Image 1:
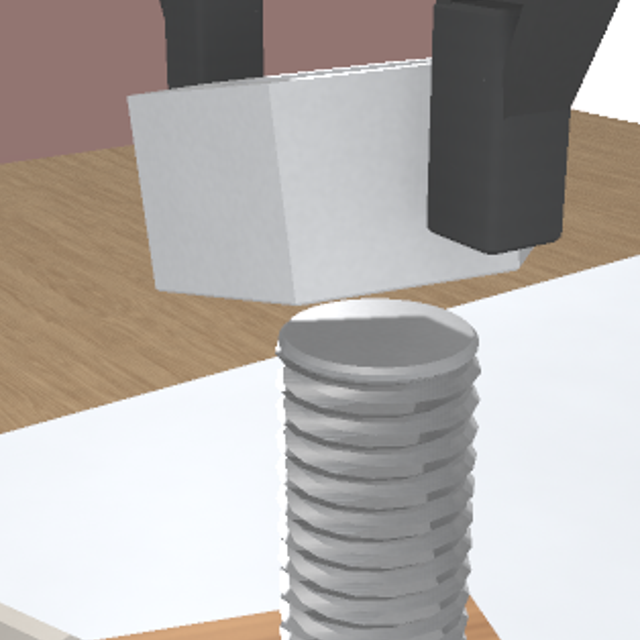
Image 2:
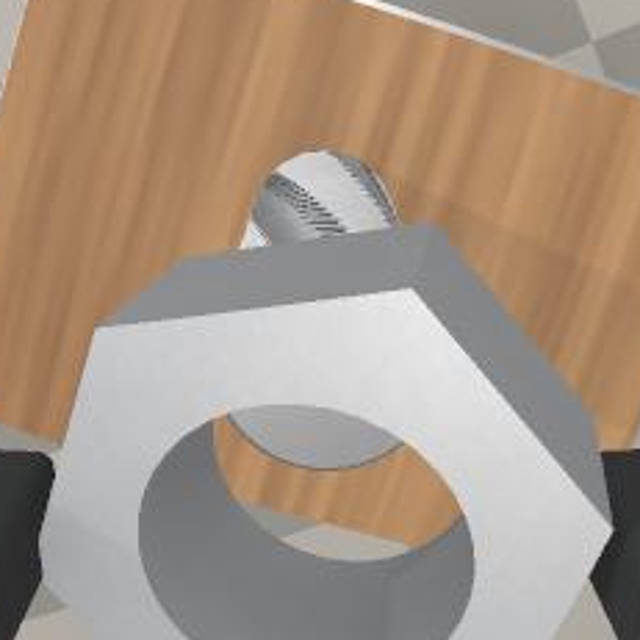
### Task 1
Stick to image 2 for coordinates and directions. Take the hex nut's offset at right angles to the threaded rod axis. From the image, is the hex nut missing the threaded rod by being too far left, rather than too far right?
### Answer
No
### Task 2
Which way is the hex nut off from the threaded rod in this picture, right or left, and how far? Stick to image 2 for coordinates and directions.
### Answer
Right, 1.3 mm
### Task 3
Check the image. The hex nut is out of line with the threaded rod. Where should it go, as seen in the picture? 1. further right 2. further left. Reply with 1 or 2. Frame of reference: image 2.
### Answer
2
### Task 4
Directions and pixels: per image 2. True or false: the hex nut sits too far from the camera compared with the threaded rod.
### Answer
True
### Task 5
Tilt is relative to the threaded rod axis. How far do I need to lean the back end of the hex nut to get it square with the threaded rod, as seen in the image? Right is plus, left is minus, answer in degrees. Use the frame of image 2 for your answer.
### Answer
10.6°
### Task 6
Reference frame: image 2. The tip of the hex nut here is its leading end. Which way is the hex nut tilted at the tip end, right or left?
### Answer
Right
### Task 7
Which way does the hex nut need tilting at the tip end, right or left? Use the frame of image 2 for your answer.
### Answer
Left
